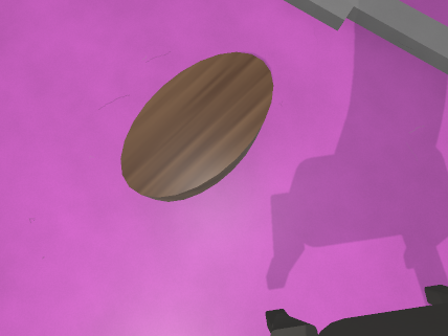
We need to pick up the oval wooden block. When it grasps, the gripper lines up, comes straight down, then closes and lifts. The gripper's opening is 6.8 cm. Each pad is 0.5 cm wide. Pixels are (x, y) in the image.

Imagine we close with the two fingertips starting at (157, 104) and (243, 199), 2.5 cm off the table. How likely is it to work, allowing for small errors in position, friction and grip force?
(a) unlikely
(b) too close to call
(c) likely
b
